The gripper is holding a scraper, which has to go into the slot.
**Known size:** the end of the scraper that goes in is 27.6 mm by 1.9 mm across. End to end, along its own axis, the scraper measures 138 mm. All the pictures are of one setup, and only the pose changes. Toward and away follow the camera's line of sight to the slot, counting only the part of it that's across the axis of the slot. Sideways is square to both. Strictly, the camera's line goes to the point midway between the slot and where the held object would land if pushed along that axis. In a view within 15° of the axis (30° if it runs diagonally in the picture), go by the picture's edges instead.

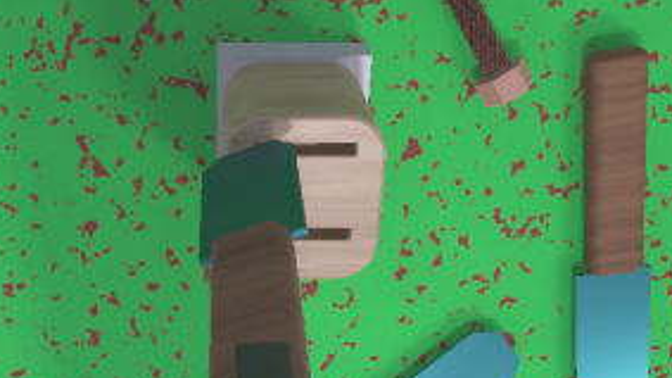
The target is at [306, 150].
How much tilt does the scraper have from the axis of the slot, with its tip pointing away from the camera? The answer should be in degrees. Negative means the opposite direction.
-3

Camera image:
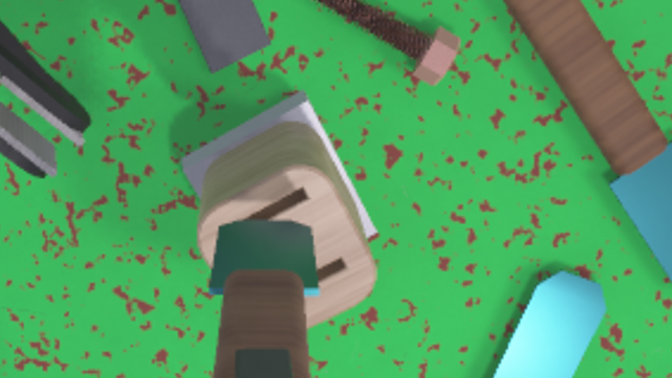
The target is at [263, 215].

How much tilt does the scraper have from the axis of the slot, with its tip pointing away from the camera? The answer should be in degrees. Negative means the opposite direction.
2

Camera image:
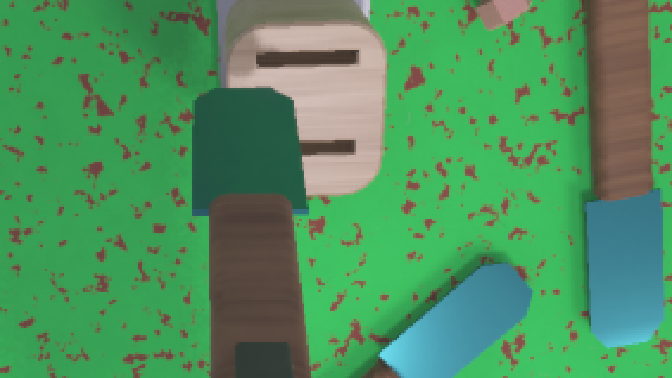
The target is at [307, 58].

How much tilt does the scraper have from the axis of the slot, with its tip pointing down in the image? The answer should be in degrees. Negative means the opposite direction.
-14

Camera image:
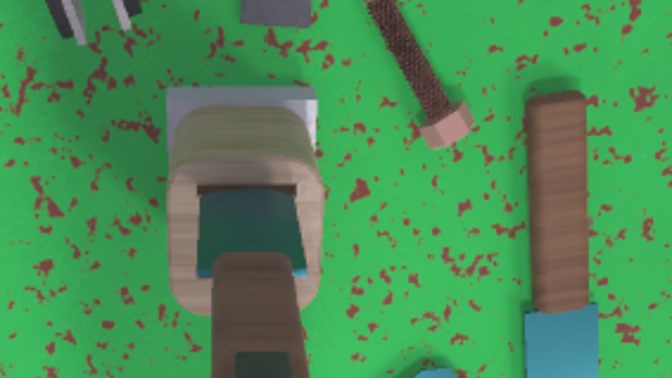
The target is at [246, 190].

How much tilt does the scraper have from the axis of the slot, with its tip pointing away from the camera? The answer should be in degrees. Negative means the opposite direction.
0

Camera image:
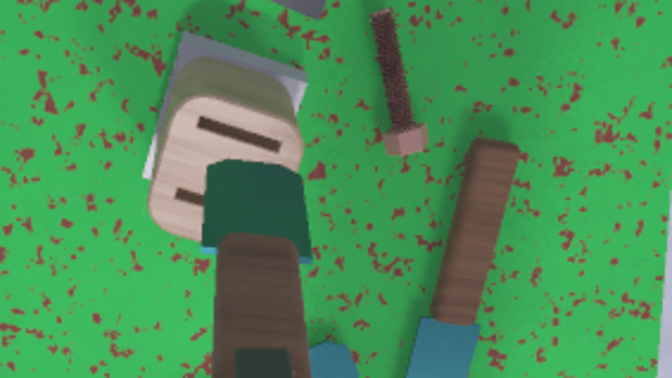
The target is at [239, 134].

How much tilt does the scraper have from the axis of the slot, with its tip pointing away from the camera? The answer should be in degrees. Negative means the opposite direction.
-4

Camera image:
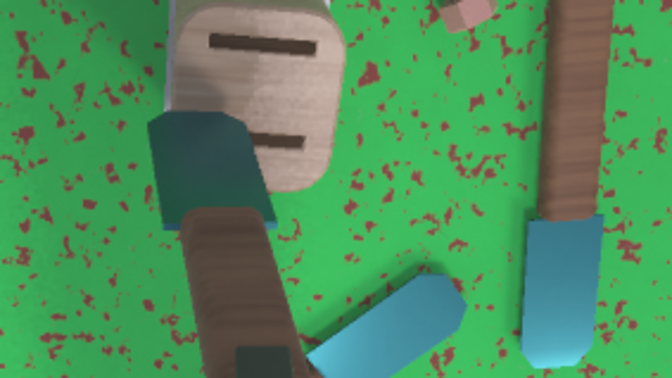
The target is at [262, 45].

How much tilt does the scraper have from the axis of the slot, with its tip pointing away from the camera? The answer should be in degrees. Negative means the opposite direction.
-10

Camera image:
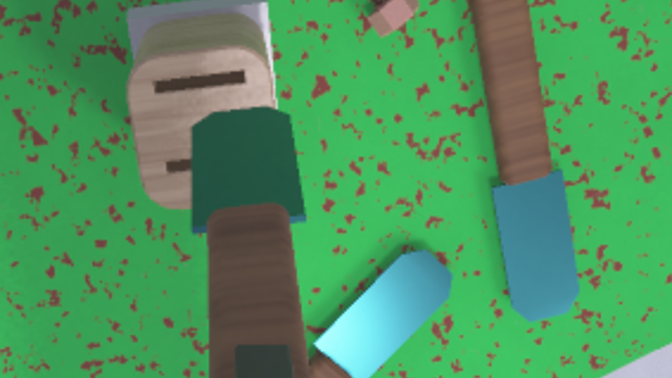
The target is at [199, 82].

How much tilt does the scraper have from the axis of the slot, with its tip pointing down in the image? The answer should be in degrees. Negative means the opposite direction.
-11

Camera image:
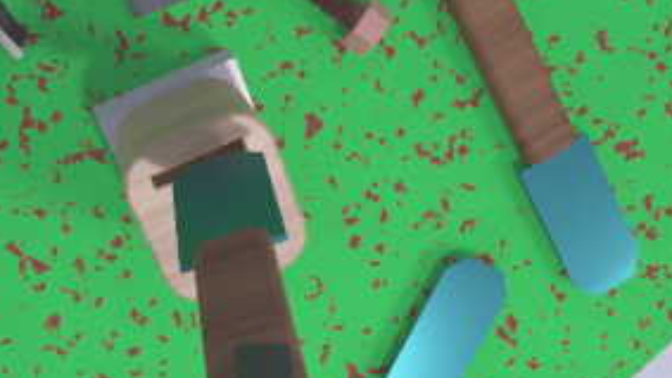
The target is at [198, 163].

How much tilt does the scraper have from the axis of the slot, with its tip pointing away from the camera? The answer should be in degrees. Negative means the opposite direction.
-6
